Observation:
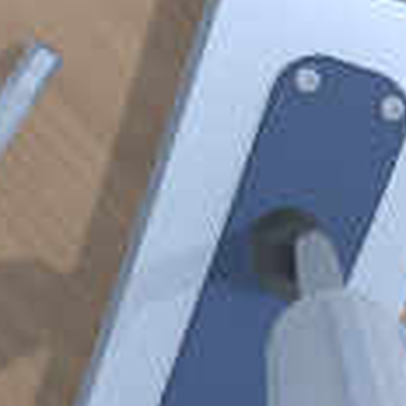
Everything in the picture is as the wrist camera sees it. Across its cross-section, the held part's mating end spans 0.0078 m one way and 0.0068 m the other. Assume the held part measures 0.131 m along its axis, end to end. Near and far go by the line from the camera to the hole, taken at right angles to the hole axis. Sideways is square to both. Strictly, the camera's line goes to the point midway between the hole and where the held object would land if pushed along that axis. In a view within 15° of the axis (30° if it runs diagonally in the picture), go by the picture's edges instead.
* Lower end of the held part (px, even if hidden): (313, 248)
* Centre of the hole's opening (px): (293, 263)
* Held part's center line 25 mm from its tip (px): (323, 291)
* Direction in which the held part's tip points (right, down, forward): [0.16, -0.40, 0.90]
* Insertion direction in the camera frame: [0.07, -0.48, 0.87]
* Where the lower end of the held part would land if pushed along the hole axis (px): (310, 240)
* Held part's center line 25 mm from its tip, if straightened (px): (334, 302)
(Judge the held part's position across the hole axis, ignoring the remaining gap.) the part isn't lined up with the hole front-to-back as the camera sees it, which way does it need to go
back, away from the camera
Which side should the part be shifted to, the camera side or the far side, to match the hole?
The far side, 3 mm.
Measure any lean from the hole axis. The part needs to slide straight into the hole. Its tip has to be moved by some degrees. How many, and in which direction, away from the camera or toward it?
6 degrees, toward the camera.
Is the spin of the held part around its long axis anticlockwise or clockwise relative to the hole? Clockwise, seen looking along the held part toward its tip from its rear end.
Anticlockwise
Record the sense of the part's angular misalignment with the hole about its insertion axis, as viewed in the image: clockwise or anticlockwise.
anticlockwise
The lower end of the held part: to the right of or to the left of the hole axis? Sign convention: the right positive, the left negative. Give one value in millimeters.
+5
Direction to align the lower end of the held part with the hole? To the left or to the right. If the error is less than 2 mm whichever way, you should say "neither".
Left
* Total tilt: 7°
